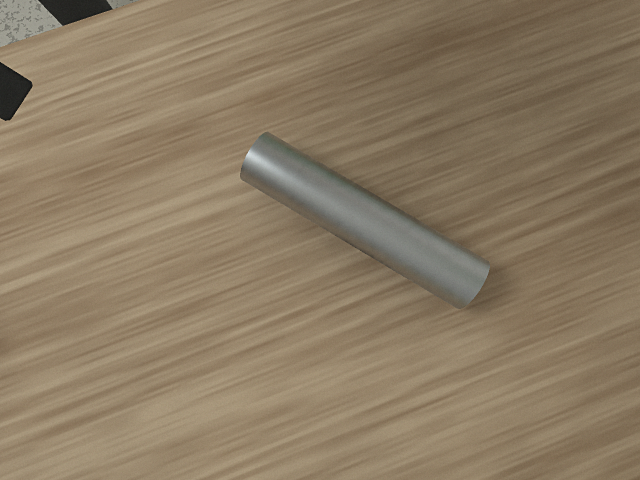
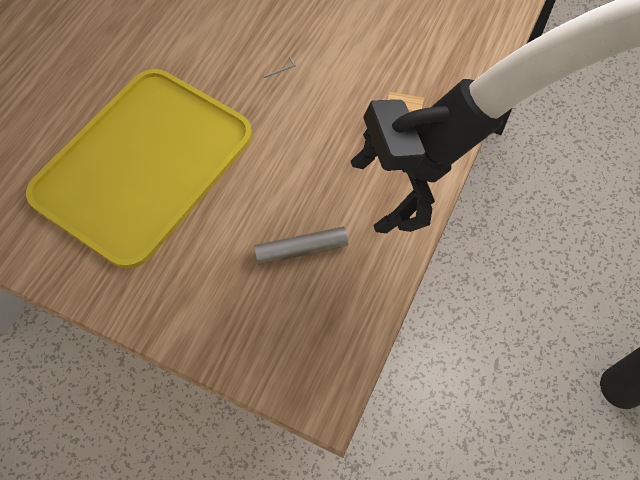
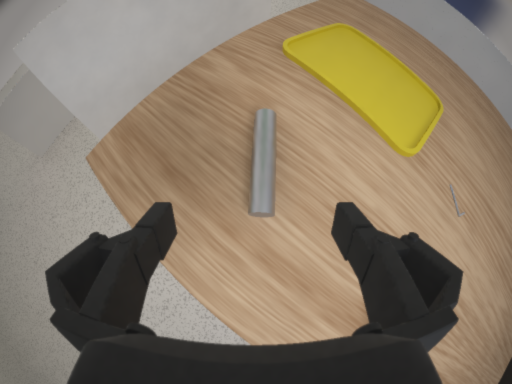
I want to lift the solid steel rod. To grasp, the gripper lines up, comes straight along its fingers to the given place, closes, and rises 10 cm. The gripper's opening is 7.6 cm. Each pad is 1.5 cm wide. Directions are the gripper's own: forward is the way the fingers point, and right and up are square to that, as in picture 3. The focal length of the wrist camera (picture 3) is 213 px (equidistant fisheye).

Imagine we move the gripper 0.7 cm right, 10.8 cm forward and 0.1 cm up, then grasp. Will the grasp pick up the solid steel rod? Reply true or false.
false

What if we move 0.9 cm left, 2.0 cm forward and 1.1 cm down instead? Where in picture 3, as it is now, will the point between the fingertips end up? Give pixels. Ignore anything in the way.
(238, 219)

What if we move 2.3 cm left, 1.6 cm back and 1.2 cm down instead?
(202, 260)

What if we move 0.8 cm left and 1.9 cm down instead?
(238, 252)

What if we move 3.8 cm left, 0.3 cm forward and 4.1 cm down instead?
(190, 275)

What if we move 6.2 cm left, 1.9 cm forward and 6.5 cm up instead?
(134, 87)

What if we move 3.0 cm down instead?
(254, 267)

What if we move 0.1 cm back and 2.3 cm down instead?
(254, 260)

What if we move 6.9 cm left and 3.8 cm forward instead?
(151, 188)
